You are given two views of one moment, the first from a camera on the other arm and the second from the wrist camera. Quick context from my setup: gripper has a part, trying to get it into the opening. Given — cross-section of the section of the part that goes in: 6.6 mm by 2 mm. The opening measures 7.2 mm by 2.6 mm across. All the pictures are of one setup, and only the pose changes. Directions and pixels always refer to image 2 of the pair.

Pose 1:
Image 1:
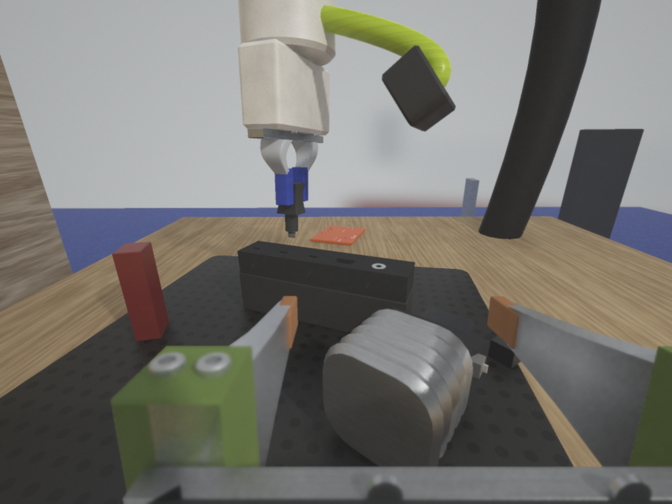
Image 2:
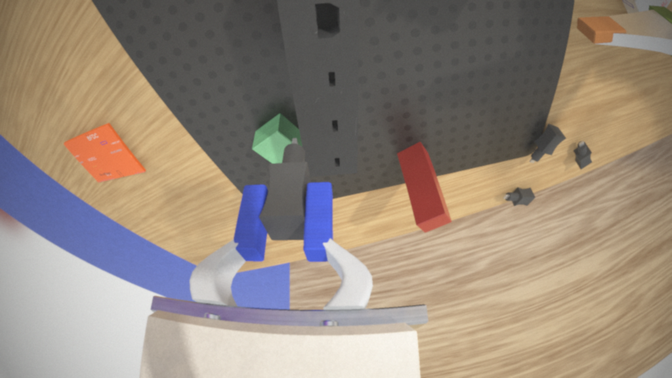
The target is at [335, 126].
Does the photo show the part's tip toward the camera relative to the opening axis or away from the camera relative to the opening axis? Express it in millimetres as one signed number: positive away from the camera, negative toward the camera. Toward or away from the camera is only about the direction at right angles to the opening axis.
4.5
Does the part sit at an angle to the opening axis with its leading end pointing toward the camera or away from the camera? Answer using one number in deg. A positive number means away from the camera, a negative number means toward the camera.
0
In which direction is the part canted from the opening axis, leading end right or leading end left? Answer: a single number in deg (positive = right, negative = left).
3
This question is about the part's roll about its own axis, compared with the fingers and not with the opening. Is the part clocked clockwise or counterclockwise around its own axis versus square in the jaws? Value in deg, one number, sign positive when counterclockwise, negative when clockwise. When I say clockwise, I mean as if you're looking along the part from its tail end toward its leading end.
0
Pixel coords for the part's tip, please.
[295, 143]
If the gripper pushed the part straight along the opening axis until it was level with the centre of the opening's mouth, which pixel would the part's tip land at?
[296, 134]

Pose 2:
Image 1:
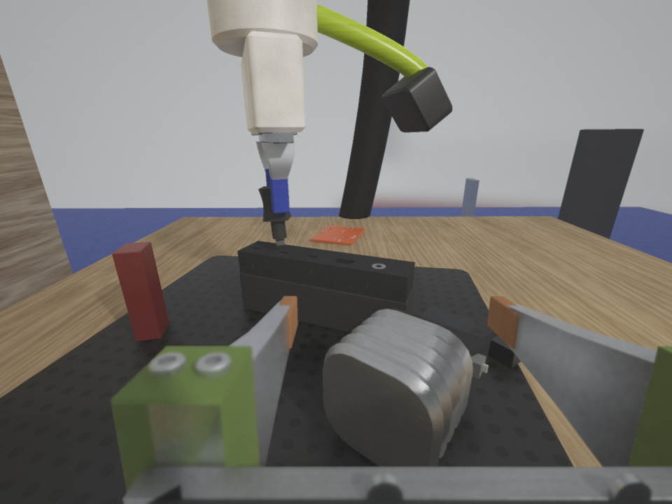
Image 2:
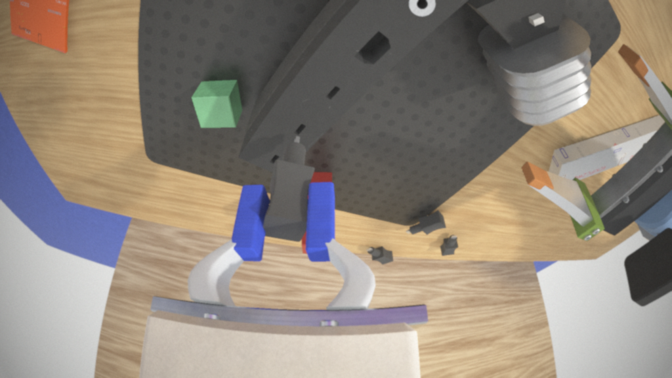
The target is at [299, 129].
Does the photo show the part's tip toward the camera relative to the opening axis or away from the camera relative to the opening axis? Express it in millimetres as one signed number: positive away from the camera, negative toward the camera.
2.0
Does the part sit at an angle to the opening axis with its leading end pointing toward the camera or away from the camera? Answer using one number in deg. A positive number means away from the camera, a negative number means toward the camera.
-3
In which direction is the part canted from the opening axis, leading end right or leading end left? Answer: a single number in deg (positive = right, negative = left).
1
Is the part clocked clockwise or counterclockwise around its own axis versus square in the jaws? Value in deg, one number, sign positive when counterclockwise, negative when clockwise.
-21
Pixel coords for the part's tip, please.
[296, 140]
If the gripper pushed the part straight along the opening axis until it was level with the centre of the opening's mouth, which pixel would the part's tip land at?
[297, 132]

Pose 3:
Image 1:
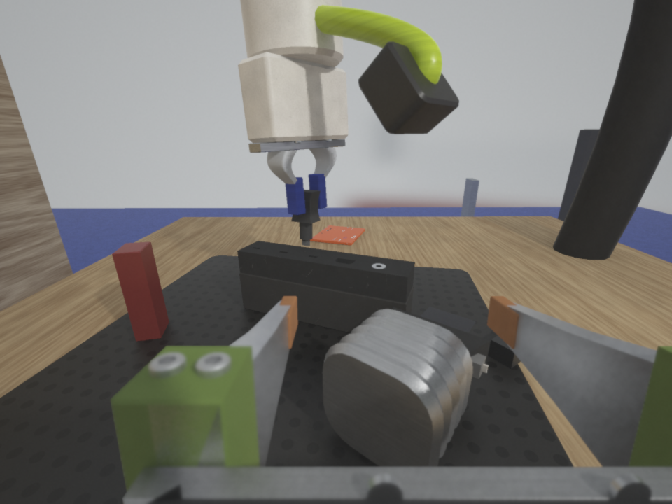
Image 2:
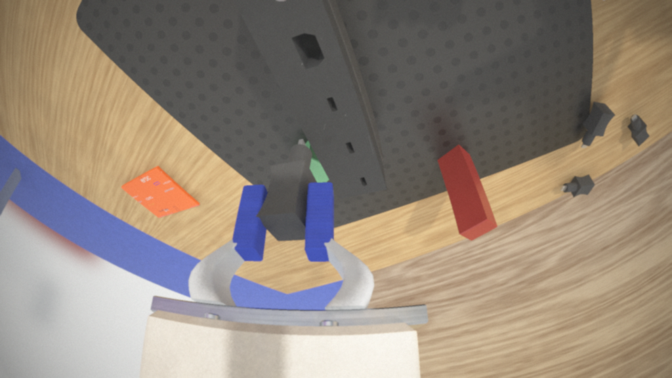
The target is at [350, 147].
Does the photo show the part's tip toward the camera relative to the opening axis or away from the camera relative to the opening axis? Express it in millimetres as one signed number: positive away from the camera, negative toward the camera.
-1.6
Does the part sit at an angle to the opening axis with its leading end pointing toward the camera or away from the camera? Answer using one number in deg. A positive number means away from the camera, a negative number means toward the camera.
-1
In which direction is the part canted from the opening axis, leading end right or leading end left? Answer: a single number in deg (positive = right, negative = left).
4
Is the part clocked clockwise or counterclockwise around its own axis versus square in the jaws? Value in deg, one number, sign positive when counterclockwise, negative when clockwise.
14
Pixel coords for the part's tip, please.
[303, 144]
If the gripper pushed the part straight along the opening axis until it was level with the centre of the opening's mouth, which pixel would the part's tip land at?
[303, 143]

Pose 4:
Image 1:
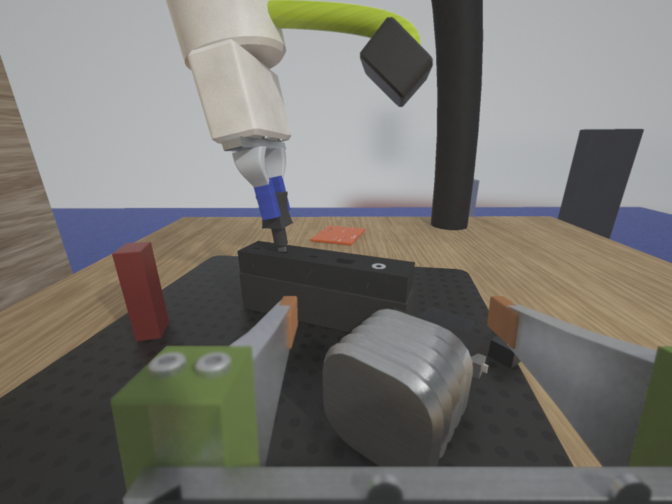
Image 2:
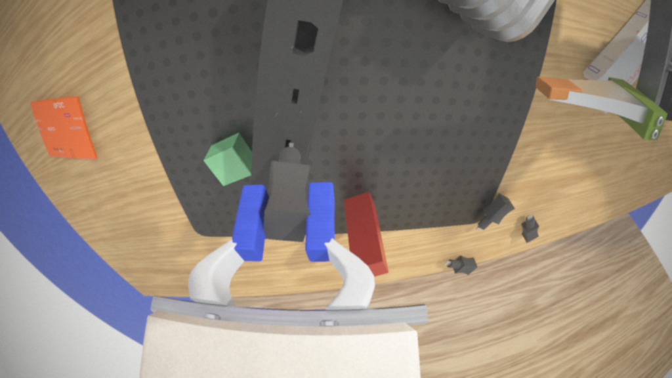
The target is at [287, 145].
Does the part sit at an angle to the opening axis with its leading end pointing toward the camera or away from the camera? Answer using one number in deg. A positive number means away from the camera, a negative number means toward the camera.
-6
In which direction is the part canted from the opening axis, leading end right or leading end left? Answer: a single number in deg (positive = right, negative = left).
-2
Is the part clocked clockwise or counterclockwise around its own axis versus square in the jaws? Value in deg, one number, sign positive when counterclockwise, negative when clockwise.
-16
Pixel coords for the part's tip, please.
[290, 148]
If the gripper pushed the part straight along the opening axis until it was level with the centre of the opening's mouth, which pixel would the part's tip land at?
[290, 146]
